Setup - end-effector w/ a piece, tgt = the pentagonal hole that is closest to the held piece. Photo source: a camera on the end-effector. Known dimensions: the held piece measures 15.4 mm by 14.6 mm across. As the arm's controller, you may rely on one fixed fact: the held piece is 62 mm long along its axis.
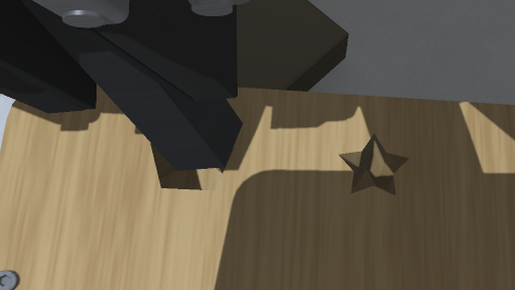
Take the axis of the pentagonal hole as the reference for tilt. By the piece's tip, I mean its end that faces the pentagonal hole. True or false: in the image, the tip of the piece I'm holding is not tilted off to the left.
True

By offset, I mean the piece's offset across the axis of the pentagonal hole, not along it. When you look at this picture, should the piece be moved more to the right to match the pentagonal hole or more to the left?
left

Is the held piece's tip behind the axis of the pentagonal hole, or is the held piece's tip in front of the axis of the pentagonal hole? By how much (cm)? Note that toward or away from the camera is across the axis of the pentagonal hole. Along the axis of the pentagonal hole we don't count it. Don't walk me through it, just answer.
Behind, 0.15 cm

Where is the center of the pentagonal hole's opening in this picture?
(191, 157)

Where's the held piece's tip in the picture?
(205, 140)

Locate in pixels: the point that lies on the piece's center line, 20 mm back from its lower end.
(166, 91)

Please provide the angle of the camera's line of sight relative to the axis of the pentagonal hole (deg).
26°

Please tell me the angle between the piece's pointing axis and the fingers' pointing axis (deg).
13°

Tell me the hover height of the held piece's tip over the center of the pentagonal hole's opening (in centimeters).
0.37 cm

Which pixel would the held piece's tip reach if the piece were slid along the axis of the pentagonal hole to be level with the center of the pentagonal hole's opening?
(205, 148)
